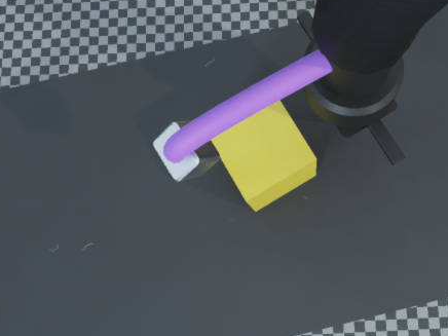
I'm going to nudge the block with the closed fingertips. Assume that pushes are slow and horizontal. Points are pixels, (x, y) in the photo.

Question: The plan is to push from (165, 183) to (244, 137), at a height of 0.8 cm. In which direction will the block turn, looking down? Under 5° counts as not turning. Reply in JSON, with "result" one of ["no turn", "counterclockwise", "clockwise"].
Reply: {"result": "clockwise"}
